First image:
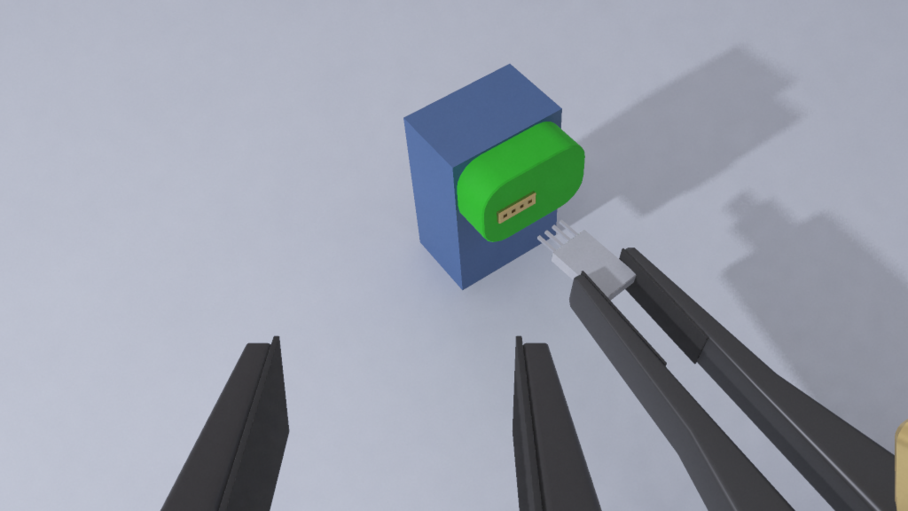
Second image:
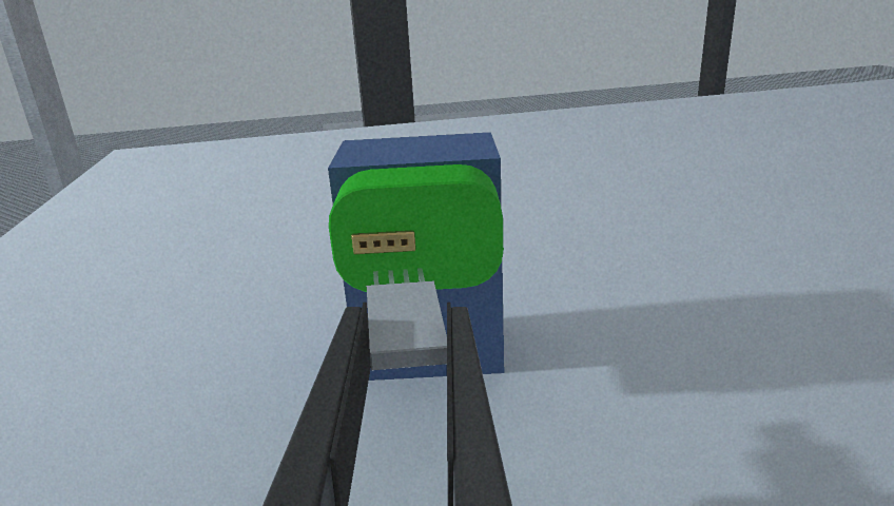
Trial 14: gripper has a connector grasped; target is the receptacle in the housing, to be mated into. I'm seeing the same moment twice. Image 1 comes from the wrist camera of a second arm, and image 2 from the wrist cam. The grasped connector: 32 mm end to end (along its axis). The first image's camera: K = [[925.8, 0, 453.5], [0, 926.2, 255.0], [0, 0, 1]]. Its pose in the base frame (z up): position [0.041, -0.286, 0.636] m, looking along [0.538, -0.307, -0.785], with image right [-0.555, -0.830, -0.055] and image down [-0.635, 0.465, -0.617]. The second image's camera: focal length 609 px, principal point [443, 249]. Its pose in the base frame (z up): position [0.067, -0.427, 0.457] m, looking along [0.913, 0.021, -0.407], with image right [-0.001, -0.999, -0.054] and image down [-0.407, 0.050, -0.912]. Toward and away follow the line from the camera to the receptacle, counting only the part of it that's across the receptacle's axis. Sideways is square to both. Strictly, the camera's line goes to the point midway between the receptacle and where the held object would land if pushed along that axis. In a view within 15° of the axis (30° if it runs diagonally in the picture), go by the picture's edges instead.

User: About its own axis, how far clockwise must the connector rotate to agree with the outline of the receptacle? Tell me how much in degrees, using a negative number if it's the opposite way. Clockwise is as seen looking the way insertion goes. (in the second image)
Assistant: -3
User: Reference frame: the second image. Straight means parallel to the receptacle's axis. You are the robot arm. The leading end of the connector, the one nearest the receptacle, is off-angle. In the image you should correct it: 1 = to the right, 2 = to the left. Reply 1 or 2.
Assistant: 1
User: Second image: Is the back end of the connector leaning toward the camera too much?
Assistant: No
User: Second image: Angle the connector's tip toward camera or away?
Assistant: away
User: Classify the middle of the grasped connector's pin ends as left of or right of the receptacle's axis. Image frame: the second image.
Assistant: right
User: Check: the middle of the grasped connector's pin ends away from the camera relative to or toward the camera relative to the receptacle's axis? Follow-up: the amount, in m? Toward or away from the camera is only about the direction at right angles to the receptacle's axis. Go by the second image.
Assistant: away, 0.001 m
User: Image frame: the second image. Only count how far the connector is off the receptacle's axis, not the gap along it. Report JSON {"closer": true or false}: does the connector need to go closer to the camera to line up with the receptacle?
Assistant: {"closer": true}
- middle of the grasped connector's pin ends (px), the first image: [549, 229]
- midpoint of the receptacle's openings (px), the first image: [518, 208]
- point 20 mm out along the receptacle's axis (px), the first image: [554, 245]
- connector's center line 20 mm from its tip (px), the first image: [592, 266]
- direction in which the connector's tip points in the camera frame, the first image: [-0.66, -0.62, 0.42]
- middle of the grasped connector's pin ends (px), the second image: [397, 271]
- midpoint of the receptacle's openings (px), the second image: [383, 243]
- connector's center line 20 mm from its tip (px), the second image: [404, 320]
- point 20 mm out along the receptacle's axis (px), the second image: [376, 279]
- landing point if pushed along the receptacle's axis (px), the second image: [400, 250]
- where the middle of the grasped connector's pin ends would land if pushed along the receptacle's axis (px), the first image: [527, 207]
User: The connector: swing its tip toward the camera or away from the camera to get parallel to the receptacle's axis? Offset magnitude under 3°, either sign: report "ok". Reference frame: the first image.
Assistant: away
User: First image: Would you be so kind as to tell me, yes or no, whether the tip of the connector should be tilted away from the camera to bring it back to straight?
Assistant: Yes
